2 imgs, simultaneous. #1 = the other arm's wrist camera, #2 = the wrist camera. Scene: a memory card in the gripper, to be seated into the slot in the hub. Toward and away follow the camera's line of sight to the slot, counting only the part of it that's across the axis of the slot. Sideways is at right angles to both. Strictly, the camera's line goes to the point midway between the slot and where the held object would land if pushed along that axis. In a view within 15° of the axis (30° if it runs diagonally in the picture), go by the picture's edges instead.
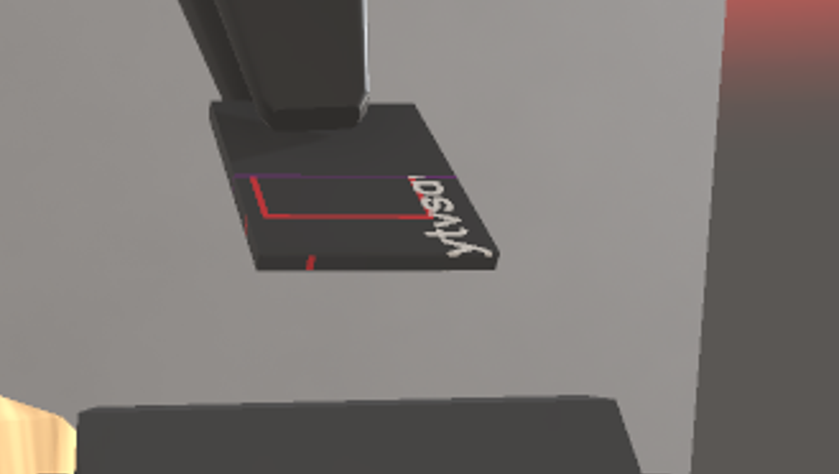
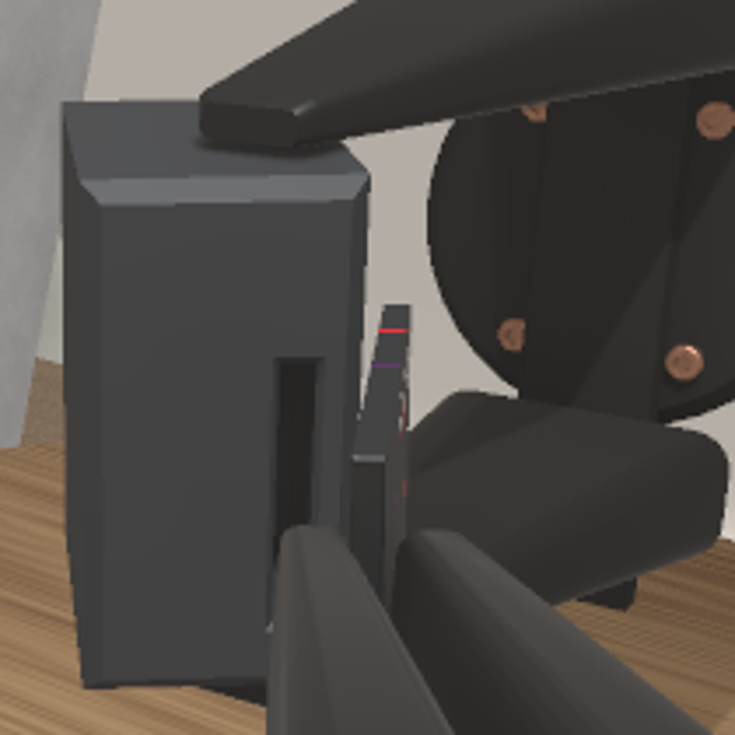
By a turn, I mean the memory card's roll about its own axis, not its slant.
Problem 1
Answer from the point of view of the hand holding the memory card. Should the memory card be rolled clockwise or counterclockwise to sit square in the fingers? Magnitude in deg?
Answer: 5° clockwise
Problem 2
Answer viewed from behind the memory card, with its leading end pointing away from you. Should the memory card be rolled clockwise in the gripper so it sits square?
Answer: Yes
